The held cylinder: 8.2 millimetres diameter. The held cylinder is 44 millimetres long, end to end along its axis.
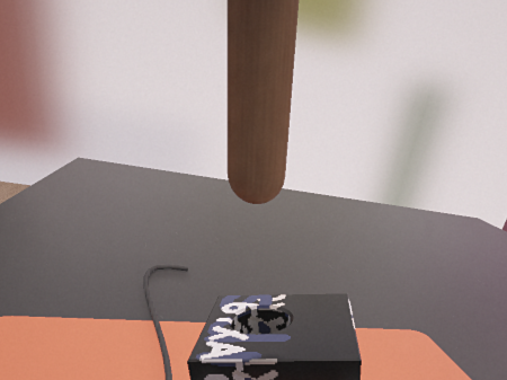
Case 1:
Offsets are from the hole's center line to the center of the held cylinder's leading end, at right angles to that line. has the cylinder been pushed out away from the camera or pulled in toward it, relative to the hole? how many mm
pulled in toward the camera, 4.7 mm
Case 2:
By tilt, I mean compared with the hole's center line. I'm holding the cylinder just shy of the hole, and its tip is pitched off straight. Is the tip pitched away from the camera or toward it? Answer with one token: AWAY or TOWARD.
AWAY
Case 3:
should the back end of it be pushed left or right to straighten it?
left
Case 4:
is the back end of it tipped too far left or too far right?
right
